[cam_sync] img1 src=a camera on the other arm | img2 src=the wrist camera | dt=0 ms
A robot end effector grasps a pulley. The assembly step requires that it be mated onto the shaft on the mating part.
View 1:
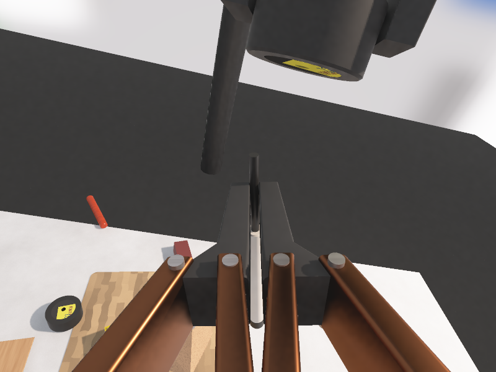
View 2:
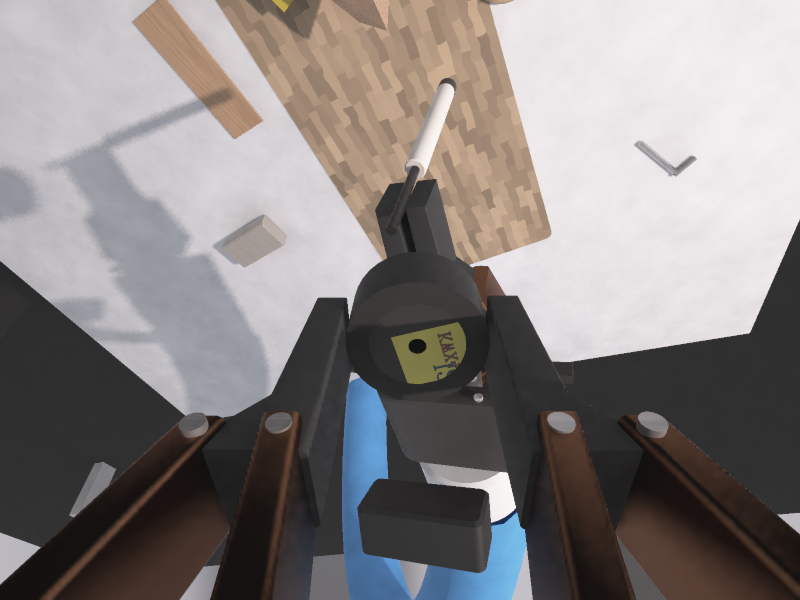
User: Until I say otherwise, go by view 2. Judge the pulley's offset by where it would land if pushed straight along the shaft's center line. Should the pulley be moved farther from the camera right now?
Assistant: Yes

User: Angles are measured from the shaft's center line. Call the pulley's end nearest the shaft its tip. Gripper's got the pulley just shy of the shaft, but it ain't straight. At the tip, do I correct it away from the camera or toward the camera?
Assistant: Toward

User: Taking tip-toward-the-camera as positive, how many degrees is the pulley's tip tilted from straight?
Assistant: -20 degrees

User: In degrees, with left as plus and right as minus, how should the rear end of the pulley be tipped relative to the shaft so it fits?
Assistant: +7°

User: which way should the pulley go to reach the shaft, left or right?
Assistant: left
